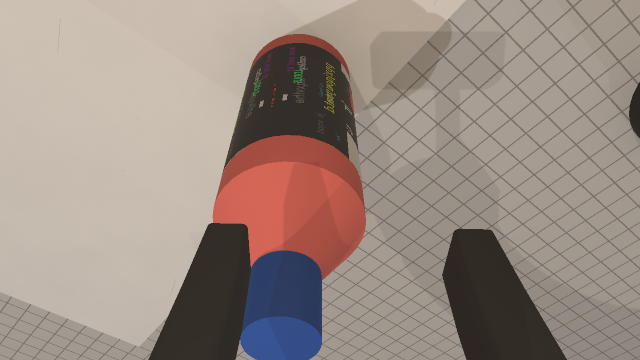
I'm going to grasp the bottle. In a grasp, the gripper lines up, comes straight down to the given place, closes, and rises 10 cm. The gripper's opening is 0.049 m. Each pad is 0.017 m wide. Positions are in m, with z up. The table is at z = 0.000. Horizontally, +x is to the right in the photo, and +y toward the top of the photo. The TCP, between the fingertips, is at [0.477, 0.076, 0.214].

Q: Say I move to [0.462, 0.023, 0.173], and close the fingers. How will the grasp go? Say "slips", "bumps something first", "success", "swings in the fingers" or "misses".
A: success

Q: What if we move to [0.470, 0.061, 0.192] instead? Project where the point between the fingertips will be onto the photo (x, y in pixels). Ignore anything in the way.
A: [319, 234]

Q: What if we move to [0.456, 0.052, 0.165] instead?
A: [279, 202]

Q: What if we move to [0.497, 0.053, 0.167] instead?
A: [396, 201]

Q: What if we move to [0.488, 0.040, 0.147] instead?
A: [363, 195]
